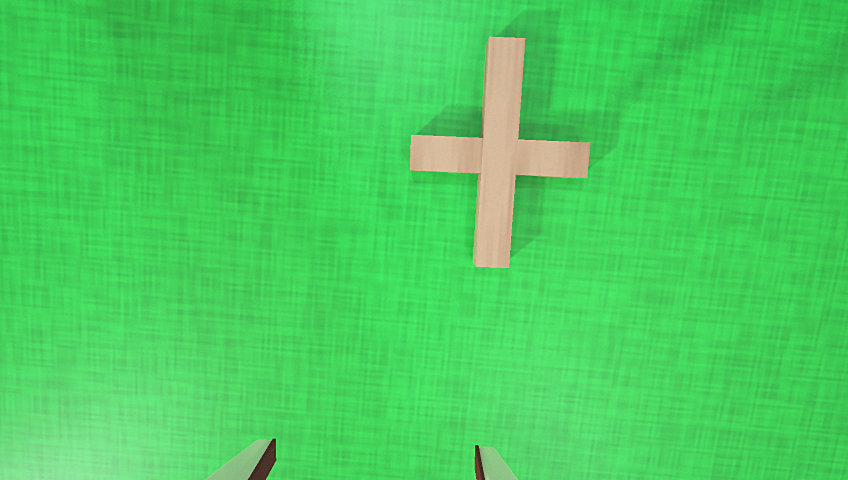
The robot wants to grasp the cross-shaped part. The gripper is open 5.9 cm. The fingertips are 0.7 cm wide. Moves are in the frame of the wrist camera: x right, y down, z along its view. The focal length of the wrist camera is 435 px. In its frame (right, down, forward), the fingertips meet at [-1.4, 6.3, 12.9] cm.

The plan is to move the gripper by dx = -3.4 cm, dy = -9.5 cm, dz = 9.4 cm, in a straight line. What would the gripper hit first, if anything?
The table

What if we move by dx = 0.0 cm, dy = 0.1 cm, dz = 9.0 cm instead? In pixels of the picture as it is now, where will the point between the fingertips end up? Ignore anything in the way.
[395, 367]

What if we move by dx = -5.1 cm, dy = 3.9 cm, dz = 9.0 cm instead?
[294, 442]
